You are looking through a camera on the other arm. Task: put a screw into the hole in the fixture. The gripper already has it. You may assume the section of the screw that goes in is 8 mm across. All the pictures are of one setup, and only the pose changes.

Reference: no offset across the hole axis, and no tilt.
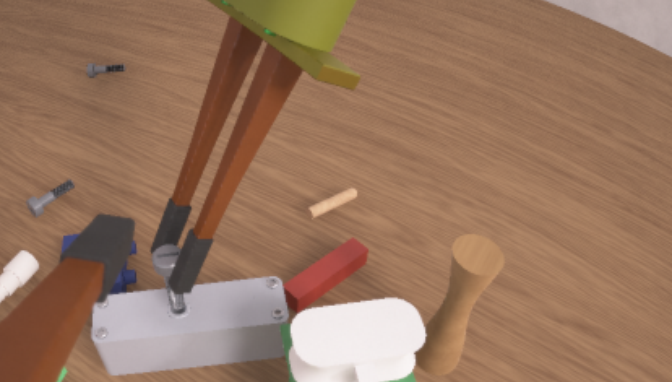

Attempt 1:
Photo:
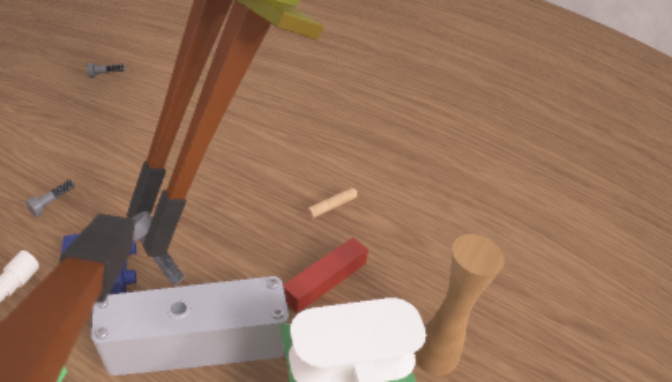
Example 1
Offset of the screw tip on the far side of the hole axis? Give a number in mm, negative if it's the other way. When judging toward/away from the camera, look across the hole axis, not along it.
0.9
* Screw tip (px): (178, 280)

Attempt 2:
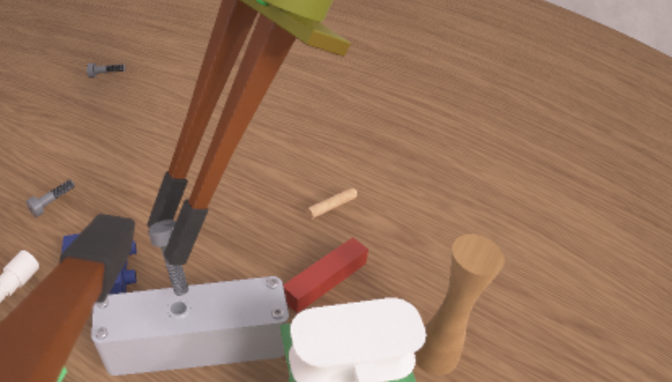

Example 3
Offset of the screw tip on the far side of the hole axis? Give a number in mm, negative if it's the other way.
0.6
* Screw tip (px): (181, 291)
